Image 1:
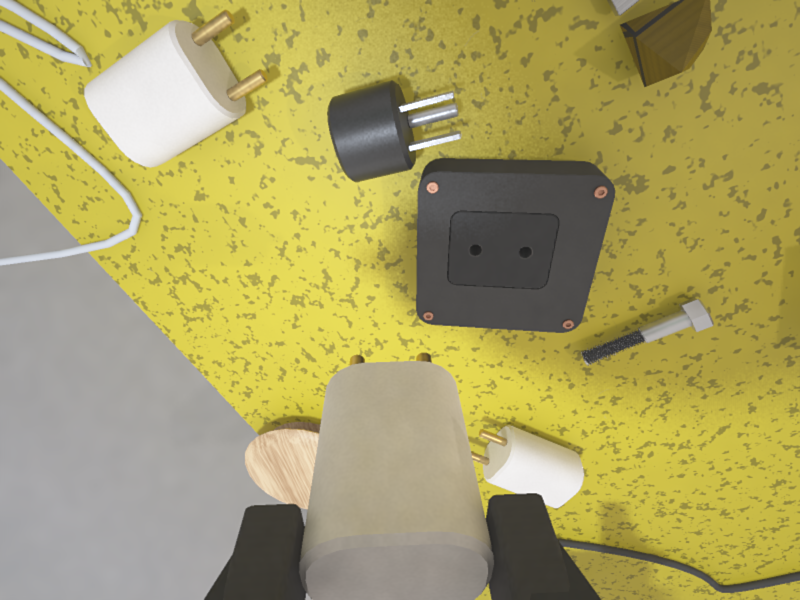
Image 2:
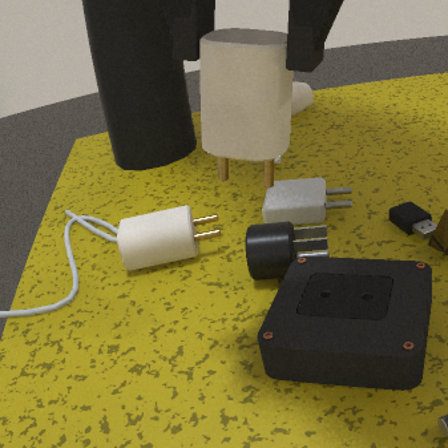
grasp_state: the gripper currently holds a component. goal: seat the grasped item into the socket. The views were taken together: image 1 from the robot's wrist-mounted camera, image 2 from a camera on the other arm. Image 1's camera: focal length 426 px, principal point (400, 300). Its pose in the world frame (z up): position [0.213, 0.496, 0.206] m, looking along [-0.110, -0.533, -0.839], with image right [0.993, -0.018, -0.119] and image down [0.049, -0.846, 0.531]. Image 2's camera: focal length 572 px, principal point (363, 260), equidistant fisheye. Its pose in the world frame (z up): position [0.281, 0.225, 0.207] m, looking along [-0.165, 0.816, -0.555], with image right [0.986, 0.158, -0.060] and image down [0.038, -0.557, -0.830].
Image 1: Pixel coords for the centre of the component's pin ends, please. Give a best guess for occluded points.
(390, 358)
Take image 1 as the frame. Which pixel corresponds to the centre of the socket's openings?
(500, 251)
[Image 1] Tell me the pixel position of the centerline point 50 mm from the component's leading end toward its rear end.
(395, 529)
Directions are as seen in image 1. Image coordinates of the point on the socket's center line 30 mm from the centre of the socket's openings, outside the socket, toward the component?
(507, 291)
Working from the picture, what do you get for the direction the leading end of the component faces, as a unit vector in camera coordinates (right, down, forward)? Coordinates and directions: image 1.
[-0.04, -0.53, 0.85]
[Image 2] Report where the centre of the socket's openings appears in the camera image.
(346, 295)
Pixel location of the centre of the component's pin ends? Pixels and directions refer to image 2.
(245, 182)
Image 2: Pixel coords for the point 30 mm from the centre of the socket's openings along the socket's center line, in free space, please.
(340, 238)
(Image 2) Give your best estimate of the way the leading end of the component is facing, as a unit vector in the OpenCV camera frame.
[-0.10, 0.82, 0.57]
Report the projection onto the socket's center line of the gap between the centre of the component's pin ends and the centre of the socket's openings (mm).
59.0 mm
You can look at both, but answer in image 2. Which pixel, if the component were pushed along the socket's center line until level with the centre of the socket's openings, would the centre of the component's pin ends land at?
(267, 300)
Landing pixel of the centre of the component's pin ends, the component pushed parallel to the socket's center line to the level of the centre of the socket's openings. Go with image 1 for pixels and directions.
(410, 264)
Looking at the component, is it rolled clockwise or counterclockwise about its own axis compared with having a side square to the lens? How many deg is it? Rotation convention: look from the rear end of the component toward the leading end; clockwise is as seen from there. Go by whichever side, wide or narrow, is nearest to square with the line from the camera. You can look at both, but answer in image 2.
Clockwise, 20°
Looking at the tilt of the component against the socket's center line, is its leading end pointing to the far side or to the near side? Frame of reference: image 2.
Far side
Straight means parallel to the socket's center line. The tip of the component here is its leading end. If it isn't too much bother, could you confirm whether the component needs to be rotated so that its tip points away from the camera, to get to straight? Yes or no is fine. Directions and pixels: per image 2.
No
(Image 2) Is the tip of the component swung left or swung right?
It's swung left.
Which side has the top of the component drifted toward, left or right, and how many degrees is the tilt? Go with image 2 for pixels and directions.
Right, 9°
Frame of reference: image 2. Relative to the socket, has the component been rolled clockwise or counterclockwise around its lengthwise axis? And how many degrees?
0°
